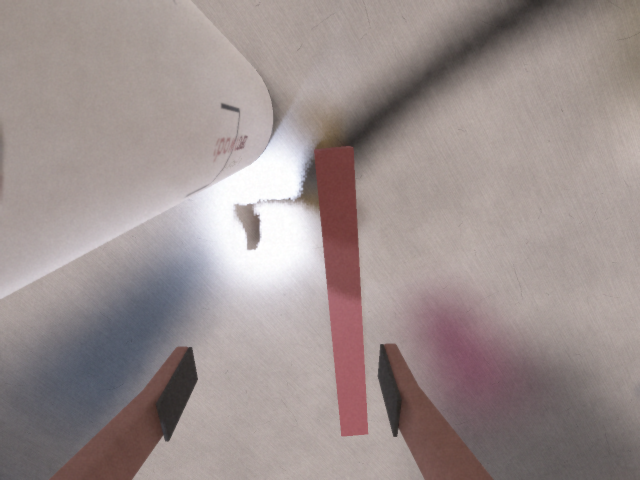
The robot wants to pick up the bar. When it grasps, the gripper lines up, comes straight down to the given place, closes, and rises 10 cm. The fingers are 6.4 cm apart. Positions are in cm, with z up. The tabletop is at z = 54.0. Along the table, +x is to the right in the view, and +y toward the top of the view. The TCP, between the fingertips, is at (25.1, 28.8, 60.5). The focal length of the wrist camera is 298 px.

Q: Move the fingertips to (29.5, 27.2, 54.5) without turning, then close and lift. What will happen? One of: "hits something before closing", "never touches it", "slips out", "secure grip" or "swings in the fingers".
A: secure grip

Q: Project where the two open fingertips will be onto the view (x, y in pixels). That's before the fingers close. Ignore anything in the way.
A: (319, 307) and (433, 305)

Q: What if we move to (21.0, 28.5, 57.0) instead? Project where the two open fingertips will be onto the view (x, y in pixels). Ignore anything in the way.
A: (136, 313) and (276, 311)

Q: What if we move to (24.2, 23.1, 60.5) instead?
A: (193, 474) and (348, 470)

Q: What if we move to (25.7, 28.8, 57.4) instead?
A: (235, 311) and (377, 309)
